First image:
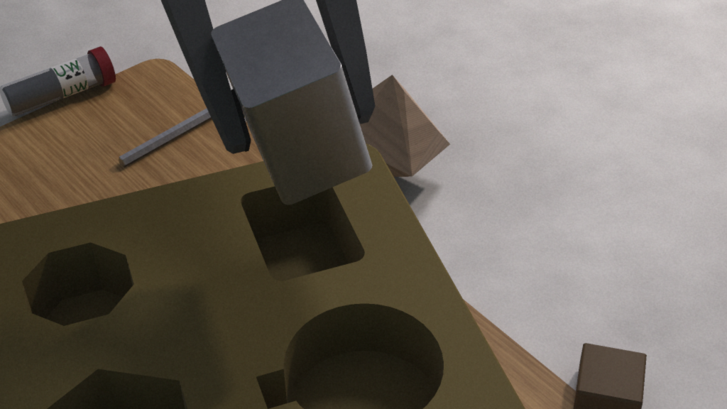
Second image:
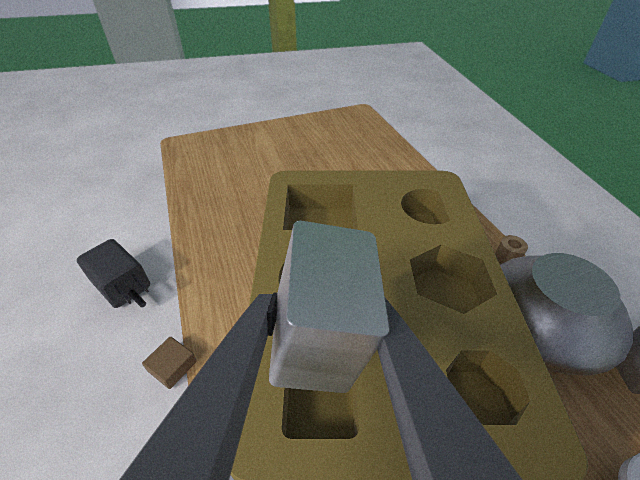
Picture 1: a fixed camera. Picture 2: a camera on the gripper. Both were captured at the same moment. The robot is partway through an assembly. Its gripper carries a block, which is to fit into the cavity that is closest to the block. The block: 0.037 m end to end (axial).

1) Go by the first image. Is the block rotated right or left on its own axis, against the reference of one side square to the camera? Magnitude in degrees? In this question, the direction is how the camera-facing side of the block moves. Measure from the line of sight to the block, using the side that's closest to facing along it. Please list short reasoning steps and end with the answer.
Across its lower end, its midline runs from (265, 165) to (352, 128)
Square to the camera, that would run from (264, 162) to (353, 130)
So it's rolled about 5° right
Answer: right, 5 deg
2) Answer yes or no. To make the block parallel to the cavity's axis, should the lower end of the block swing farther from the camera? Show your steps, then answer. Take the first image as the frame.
If it were straight, the block would be seen about 50° from end-on
It's seen about 48° from end-on
Its tail end leans 50 - 48 = 2° closer to the camera, so its lower end points farther from the camera
Answer: no
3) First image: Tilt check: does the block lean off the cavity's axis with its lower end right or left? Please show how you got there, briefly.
Lower end at (309, 146)
30 mm back along its center line: (280, 67)
If it were straight, that would be at (304, 60)
The difference has a component of 24.0 px left
At about 3.77 px/mm, that's 24.0 / 3.77 = 6.4 mm
Its tail end leans asin(6.4 / 30) = 12° that way, so its lower end points right
Answer: right
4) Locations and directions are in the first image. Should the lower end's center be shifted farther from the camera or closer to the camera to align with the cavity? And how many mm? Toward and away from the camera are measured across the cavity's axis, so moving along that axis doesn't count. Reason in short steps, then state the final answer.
The first image: lower end at (309, 146), cavity at (301, 225)
The second image: lower end at (311, 336), cavity at (320, 384)
Let g be the gap along the axis, d the offset away from the first image's camera, and s the offset to the right in the first image
s ≈ 3.8 mm
In the first image it looks 22.3 mm out along the axis: 0.72 g + 0.7 d - 0.01 s = 22.3
In the second image it looks 16.0 mm out along the axis: 0.4 g - 0.89 d + 0.24 s = 16.0
Solving: g = 33.1 mm, d = -2.1 mm
Answer: farther, 2.1 mm
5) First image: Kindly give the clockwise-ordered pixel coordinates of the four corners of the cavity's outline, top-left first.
(237, 195), (325, 173), (368, 258), (273, 283)
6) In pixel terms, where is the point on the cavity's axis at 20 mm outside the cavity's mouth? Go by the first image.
(297, 177)
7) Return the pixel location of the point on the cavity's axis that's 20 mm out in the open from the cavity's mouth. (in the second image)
(320, 361)
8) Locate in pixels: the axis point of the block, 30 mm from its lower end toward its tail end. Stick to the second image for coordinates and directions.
(331, 285)
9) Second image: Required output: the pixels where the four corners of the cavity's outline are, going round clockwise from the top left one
(287, 340), (352, 340), (359, 438), (280, 438)
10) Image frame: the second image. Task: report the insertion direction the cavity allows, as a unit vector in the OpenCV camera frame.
[0.00, 0.72, 0.70]
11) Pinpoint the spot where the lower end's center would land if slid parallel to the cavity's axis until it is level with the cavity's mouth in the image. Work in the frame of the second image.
(312, 377)
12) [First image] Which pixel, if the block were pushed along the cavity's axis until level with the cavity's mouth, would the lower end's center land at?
(313, 230)
